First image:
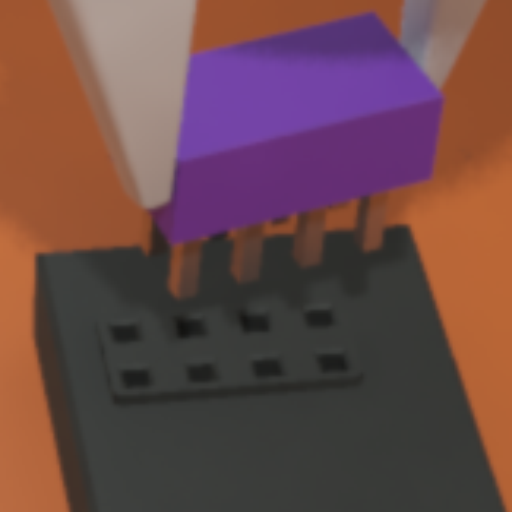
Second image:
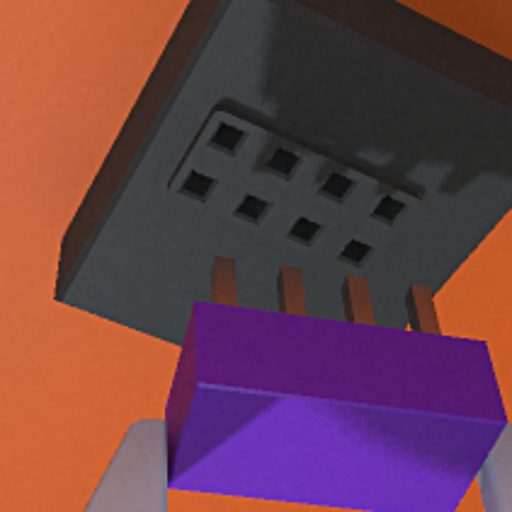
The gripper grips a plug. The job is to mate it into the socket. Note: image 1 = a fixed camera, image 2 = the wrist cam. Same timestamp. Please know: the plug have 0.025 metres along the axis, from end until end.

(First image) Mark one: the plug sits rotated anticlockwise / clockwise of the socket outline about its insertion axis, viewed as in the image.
anticlockwise
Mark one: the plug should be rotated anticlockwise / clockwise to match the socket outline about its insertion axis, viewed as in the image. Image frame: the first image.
clockwise
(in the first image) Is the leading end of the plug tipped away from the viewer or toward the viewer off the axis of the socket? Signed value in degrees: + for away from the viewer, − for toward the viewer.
-0.6
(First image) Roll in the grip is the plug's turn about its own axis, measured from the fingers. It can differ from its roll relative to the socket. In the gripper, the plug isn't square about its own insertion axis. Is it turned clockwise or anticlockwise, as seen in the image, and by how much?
clockwise, 10.4°
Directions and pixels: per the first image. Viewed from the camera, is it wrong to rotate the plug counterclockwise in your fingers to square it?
No
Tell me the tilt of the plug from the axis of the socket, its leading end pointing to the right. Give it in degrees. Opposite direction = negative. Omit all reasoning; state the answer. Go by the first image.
-1.4
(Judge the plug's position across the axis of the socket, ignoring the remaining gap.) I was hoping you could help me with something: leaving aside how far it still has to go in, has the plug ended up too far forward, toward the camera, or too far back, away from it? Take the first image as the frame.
forward
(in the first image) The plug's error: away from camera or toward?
Toward the camera.
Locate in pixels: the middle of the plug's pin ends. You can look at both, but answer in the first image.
(260, 246)
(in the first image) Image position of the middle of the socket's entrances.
(228, 345)
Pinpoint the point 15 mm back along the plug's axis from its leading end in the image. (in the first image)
(271, 148)
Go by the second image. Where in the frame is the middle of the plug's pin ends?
(311, 303)
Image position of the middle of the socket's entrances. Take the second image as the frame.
(294, 198)
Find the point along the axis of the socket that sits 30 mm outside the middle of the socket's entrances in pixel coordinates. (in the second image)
(308, 359)
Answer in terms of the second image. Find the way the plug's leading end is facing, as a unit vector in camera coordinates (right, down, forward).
[-0.02, -0.74, 0.67]
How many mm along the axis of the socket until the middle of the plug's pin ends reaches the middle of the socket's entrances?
17 mm
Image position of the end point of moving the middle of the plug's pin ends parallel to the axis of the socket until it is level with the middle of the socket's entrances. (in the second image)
(303, 215)
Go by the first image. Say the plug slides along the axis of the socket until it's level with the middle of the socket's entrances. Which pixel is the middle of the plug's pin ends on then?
(251, 354)
